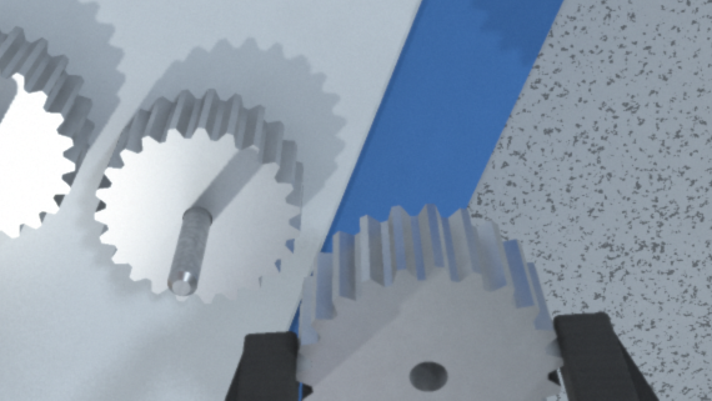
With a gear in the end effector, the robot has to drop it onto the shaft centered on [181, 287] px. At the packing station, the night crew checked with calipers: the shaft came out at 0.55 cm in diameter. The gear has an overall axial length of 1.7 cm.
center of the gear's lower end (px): [420, 306]
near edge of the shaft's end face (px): [181, 280]
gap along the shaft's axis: 6 mm
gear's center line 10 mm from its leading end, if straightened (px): [425, 345]
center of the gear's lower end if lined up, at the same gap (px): [176, 309]
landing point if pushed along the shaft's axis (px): [418, 284]
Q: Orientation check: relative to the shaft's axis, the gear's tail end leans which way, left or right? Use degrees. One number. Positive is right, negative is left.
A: 0
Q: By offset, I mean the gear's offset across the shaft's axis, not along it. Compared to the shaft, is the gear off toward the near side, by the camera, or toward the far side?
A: Toward the near side, 4 mm.
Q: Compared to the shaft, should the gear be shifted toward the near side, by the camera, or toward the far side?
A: Toward the far side, 4 mm.
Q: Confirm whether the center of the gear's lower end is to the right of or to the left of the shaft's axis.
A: right
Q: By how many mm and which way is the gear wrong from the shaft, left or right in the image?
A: 41 mm right
